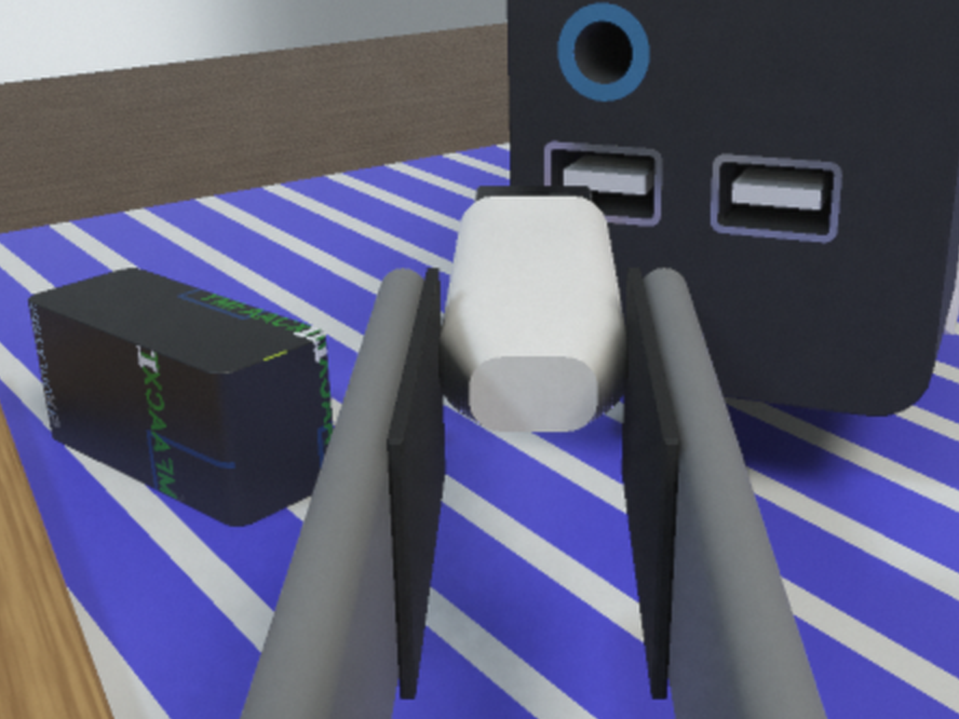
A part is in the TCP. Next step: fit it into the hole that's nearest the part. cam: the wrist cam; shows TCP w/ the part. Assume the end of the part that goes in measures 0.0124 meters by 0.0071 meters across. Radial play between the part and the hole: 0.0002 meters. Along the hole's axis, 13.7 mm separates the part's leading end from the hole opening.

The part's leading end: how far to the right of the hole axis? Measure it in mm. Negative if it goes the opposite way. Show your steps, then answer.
Tip at [533, 217], hole at [601, 183]
Gap along the axis ≈ 13.7 mm
Pushed straight in, it lands at [574, 186]
Its miss has a component of 27.8 px left
Scale that way ≈ 8.09 px/mm
Offset = 27.8 / 8.09 = 3.4 mm
Final answer: -3.4
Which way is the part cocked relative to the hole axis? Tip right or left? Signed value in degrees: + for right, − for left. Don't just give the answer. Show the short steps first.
Tip at [533, 217]
30 mm back along its center line: [533, 310]
If it were straight, that would be at [417, 306]
The difference has a component of 109.0 px right
At about 10.37 px/mm, that's 109.0 / 10.37 = 10.5 mm
Its tail end leans asin(10.5 / 30) = 20° that way, so its tip points left
Final answer: -20
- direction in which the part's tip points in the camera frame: [0.00, -0.41, 0.91]
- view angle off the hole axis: 23°
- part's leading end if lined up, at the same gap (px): [563, 215]
